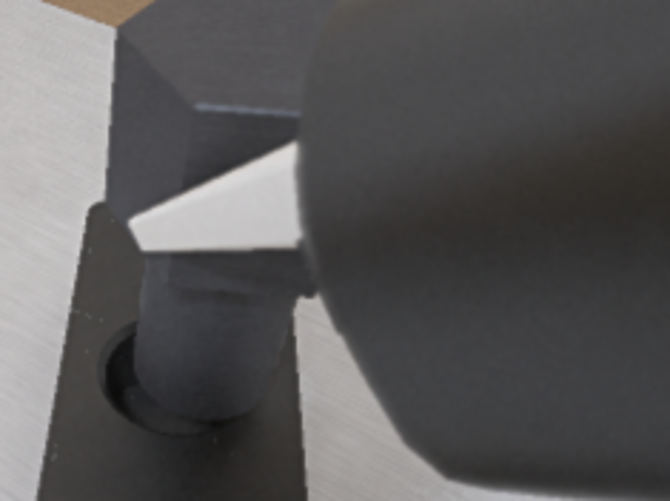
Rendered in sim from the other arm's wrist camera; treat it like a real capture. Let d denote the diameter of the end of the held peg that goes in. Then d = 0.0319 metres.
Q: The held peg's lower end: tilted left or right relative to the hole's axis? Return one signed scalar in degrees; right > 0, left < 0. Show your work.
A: Lower end at (201, 369)
50 mm back along its center line: (238, 200)
If it were straight, that would be at (241, 202)
The difference has a component of 3.2 px left
At about 5.4 px/mm, that's 3.2 / 5.4 = 0.6 mm
Its rear end leans asin(0.6 / 50) = 1° that way, so its lower end points right
=> 1

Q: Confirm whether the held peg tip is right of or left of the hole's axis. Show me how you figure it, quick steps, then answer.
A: Lower end at (201, 369), hole at (174, 372)
Gap along the axis ≈ 5.3 mm
Pushed straight in, it lands at (197, 383)
Its miss has a component of 25.2 px right
Scale that way ≈ 4.22 px/mm
Offset = 25.2 / 4.22 = 6.0 mm
=> Right

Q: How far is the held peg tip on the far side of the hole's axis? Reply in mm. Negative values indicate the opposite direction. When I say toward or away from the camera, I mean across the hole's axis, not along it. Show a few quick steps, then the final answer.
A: Lower end at (201, 369), hole at (174, 372)
Gap along the axis ≈ 5.3 mm
Pushed straight in, it lands at (197, 383)
Its miss has a component of 5.6 px toward the camera
Scale that way ≈ 3.21 px/mm
Offset = 5.6 / 3.21 = 1.7 mm
=> -1.7
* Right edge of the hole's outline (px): (243, 388)
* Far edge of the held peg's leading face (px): (209, 327)
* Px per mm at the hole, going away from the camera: 3.2
